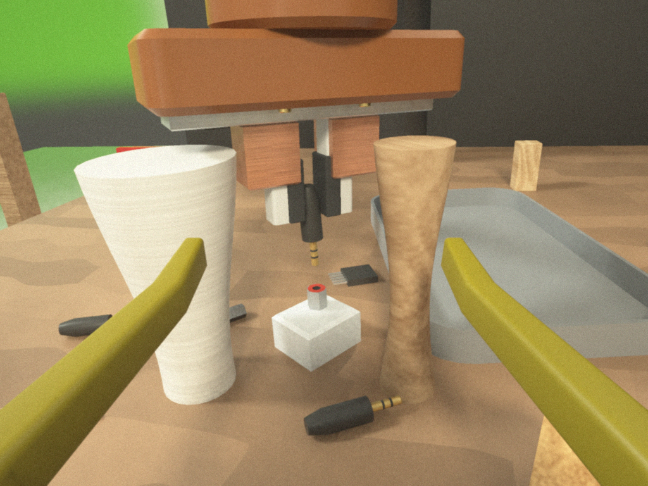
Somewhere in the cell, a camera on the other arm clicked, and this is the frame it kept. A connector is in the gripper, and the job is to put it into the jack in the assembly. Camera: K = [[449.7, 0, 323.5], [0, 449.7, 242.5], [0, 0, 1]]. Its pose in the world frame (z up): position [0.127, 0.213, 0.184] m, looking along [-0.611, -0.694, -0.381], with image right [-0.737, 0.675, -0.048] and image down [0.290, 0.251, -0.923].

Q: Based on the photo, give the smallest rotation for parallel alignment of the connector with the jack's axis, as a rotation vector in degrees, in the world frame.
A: [-1, -2, 0]
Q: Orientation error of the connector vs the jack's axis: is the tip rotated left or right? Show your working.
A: Tip at (315,265)
30 mm back along its center line: (309,206)
If it were straight, that would be at (311,205)
The difference has a component of 2.7 px left
At about 2.19 px/mm, that's 2.7 / 2.19 = 1.2 mm
Its tail end leans asin(1.2 / 30) = 2° that way, so its tip points right
=> Right
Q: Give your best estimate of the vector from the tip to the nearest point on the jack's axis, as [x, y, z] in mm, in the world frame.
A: [0.2, 0.0, 0.0]
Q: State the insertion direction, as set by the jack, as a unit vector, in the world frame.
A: [0.00, 0.00, -1.00]
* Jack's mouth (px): (316,288)
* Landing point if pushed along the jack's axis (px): (316,287)
